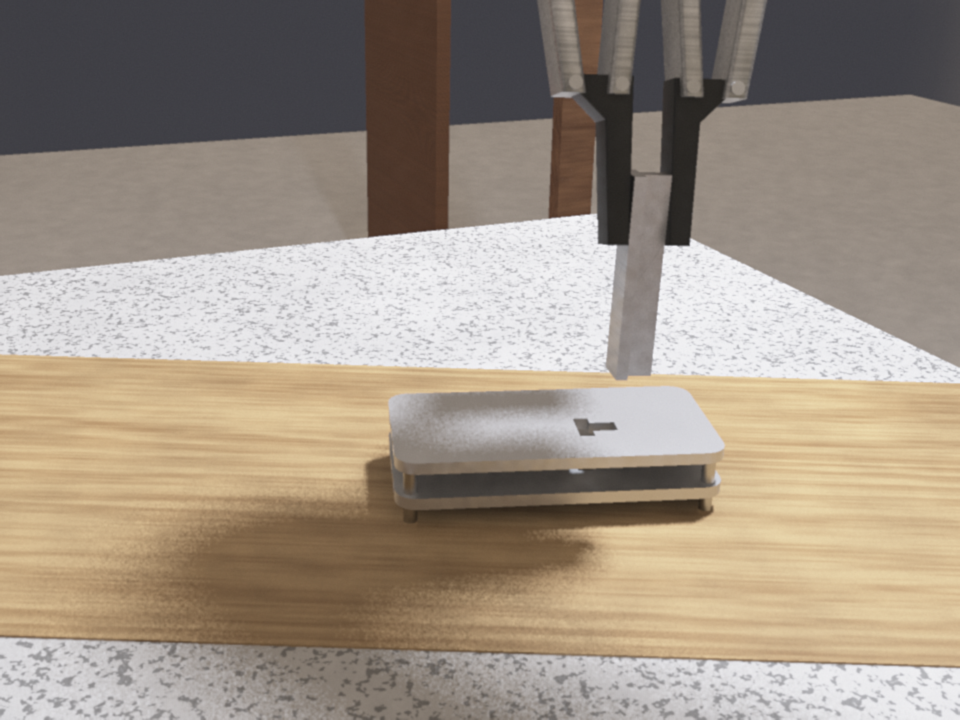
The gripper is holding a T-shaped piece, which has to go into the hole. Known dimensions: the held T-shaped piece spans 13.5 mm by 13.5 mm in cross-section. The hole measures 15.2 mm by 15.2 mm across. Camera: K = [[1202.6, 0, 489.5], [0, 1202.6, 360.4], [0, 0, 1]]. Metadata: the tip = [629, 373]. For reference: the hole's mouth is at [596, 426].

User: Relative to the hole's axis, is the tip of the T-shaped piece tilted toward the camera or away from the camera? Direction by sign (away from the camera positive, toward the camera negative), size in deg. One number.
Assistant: -4

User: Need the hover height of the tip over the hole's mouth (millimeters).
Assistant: 33.6

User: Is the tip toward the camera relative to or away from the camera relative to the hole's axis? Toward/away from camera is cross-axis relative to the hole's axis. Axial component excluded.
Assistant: toward

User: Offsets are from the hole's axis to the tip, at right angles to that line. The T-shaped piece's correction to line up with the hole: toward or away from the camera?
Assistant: Away

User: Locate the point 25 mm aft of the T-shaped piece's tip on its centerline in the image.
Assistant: [636, 303]

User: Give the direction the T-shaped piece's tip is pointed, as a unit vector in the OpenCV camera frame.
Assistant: [-0.06, 0.94, 0.32]

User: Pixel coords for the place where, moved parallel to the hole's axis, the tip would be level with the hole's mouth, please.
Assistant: [623, 460]

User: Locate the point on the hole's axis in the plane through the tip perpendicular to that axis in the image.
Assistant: [601, 343]

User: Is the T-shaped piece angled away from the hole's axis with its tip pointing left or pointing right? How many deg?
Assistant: 1° left
